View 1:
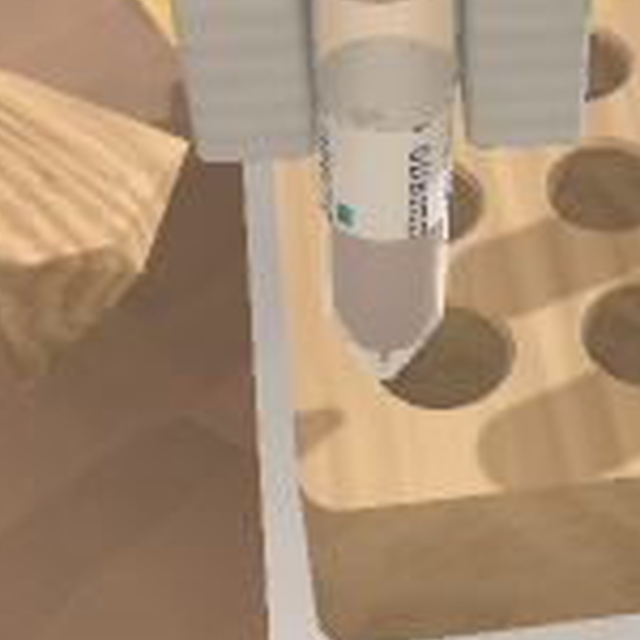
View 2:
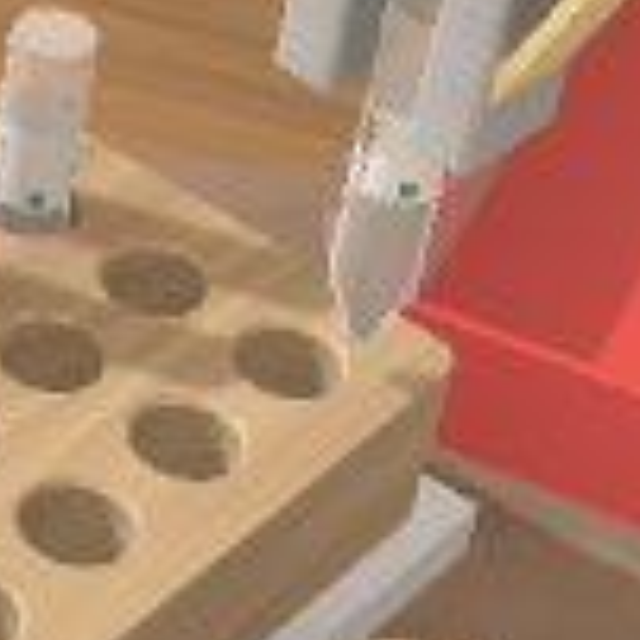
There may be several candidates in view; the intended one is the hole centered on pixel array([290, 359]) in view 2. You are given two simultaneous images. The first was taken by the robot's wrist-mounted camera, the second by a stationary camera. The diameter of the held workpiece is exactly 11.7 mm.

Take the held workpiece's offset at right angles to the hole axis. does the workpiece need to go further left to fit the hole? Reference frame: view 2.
yes
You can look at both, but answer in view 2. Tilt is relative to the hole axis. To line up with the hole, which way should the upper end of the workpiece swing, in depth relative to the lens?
Toward the lens
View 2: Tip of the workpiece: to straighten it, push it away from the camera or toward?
Away
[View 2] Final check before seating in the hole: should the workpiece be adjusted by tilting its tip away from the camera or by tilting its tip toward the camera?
It should be adjusted by tilting its tip 3° away from the camera.
